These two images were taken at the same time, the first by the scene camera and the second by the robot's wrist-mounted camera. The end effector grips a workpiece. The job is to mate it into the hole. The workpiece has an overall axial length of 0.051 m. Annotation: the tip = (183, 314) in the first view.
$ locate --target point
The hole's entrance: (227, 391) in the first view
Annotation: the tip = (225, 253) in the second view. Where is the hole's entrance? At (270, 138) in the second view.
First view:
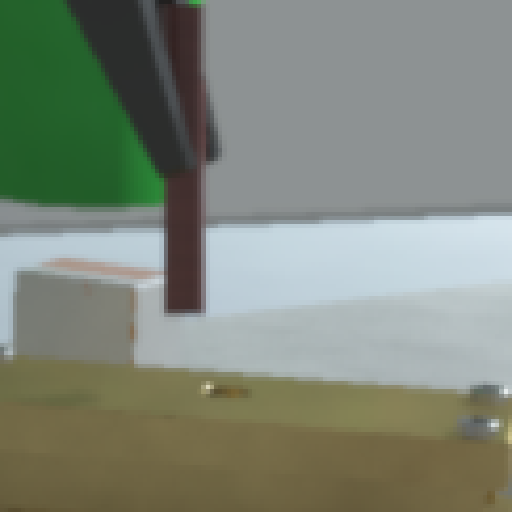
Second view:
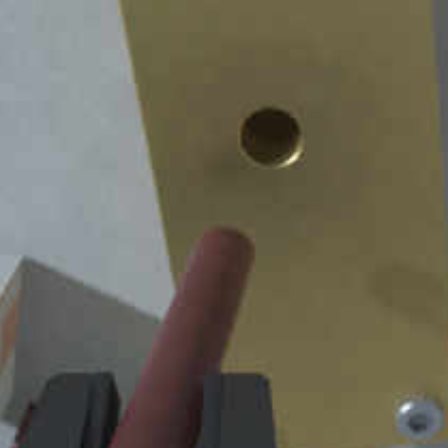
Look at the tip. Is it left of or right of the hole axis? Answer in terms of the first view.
Left
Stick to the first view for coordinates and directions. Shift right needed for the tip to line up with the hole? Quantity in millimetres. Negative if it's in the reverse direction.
7.8
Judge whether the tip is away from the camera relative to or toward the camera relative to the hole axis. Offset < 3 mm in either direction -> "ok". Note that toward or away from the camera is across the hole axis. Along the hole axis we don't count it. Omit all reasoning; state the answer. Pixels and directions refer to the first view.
Away
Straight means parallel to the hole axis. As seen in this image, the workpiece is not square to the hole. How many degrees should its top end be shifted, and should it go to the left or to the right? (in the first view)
2 degrees, to the right
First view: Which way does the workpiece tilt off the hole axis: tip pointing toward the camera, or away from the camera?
Toward
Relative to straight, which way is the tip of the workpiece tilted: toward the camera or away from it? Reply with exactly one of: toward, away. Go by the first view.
toward
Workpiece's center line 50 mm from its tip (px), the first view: (183, 10)
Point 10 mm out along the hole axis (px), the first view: (230, 331)
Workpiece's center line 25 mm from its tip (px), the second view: (169, 405)
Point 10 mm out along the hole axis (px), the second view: (267, 171)
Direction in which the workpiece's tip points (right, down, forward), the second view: [0.12, -0.45, 0.88]
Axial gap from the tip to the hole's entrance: 11.1 mm
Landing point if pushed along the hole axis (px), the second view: (231, 210)
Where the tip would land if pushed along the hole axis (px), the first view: (181, 379)
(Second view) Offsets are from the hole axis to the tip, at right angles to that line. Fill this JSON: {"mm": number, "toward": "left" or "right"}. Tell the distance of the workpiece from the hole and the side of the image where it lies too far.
{"mm": 3.6, "toward": "left"}
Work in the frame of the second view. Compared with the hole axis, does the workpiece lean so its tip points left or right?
Right
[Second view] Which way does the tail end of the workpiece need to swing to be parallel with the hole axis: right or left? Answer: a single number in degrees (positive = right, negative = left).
7
